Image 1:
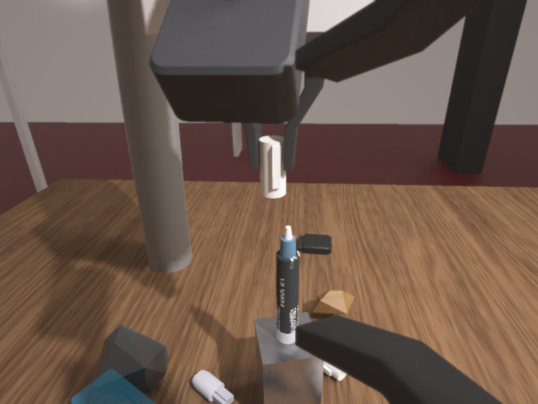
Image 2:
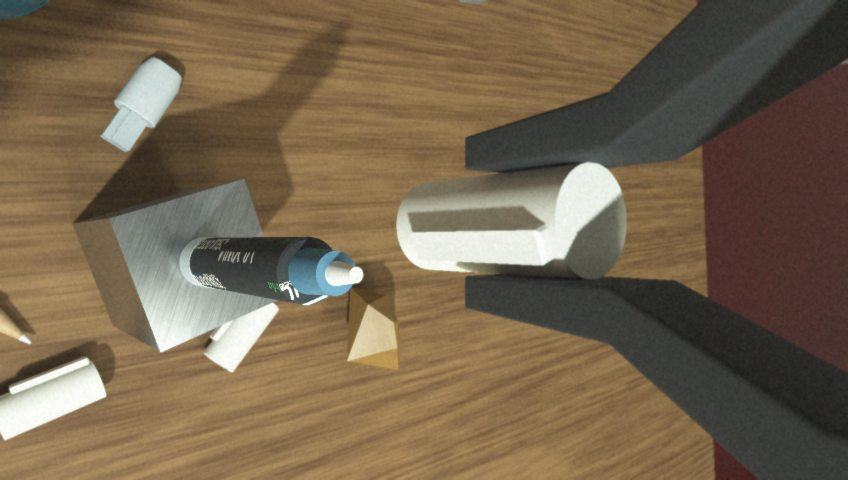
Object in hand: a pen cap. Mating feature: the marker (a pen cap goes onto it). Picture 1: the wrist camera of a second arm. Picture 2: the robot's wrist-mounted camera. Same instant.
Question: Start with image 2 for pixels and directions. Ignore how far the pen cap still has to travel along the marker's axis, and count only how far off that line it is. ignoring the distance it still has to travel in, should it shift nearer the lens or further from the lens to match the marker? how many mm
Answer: nearer the lens, 1.5 mm
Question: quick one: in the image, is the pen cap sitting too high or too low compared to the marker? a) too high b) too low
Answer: a
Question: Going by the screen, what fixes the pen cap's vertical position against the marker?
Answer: Bring it lower
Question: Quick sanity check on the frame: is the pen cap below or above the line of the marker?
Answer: Above
